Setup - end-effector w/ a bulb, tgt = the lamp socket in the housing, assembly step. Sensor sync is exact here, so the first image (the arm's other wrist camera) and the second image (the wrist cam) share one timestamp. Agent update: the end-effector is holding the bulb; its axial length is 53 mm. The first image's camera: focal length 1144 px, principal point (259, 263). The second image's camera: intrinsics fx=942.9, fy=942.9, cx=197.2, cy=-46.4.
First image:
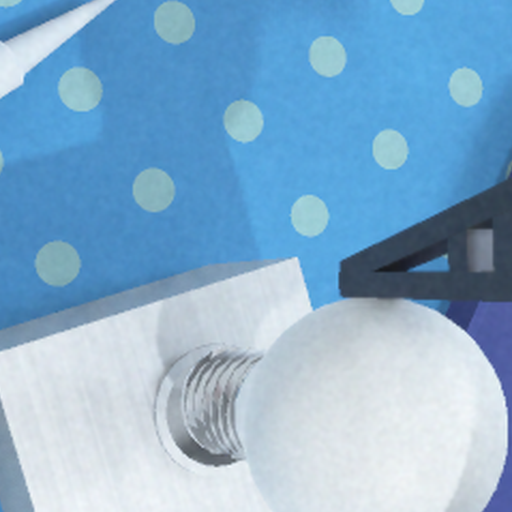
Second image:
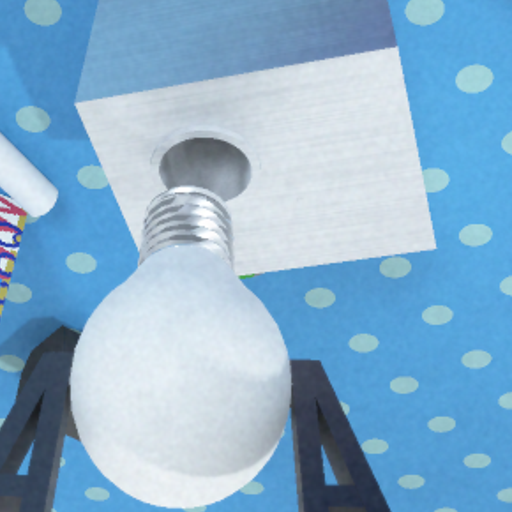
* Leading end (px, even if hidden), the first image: (226, 399)
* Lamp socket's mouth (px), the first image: (219, 410)
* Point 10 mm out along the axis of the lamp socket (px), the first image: (241, 416)
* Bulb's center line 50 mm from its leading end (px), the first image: (442, 440)
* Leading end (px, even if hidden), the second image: (188, 220)
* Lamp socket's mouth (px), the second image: (205, 171)
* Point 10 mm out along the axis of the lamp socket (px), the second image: (203, 211)
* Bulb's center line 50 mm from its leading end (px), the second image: (177, 456)
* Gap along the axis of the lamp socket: 10 mm
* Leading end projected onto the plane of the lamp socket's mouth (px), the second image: (191, 180)
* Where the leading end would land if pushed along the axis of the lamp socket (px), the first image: (205, 394)
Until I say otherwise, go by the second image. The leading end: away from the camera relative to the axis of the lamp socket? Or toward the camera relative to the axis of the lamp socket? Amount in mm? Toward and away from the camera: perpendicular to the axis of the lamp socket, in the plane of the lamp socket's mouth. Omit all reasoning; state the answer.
Away, 2 mm
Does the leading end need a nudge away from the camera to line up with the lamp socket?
No
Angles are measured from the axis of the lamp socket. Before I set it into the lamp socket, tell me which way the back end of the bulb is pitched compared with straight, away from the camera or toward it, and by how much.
Toward the camera by 10°
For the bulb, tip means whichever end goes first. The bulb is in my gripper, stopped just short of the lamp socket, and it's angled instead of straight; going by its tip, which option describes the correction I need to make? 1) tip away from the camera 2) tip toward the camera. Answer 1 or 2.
2
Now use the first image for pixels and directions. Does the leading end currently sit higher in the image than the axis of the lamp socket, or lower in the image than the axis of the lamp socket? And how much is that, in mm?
Higher, 2 mm
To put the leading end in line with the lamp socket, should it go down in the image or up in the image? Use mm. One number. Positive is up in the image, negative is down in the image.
-2
